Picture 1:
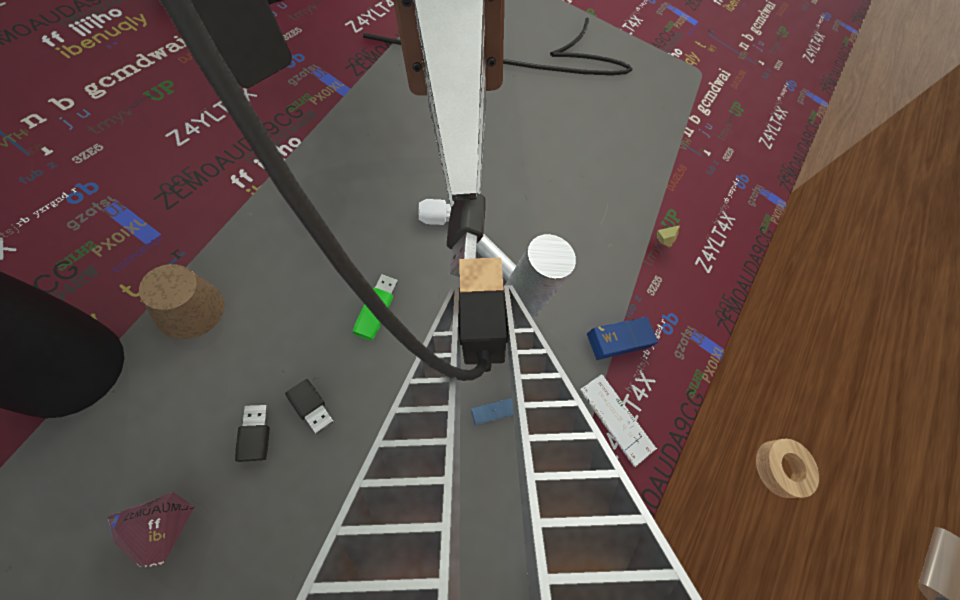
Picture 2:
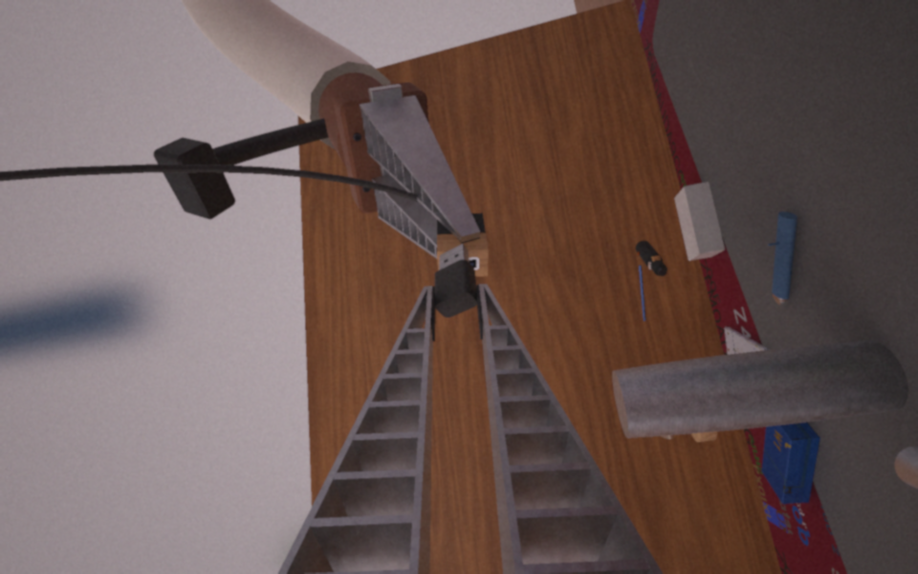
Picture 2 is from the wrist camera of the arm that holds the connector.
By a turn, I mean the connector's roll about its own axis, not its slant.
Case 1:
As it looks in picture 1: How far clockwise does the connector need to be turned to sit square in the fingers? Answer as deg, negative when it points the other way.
-30

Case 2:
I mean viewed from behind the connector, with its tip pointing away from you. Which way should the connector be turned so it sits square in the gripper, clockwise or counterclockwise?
Clockwise

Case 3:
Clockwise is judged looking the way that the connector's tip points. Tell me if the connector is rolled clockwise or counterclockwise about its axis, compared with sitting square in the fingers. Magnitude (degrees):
30° counterclockwise

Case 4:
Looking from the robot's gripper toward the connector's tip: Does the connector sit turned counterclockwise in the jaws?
Yes
